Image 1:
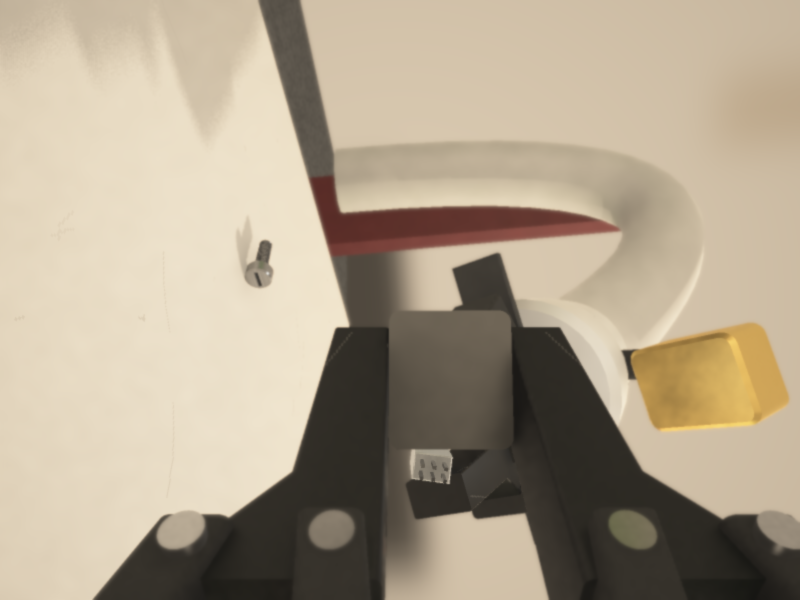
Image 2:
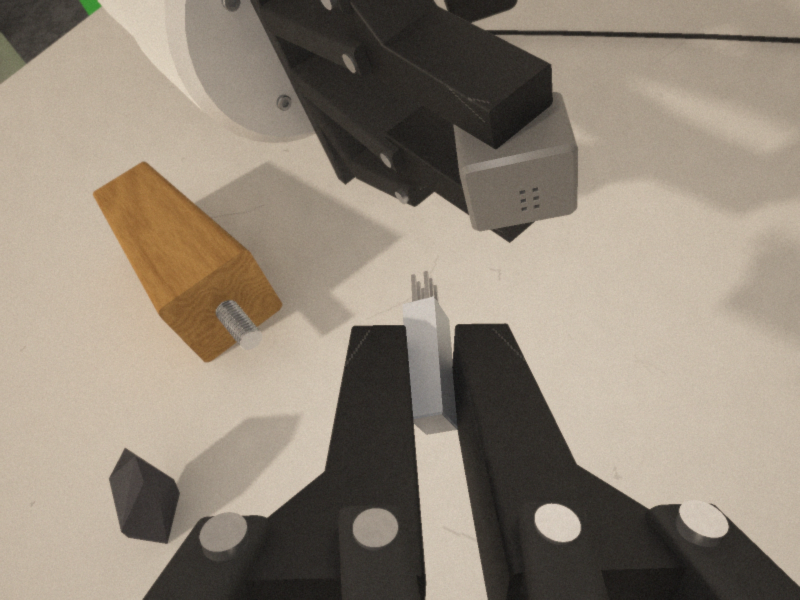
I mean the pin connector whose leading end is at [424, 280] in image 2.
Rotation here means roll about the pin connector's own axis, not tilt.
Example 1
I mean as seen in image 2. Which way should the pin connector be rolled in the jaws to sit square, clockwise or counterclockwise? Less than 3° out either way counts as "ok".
Clockwise
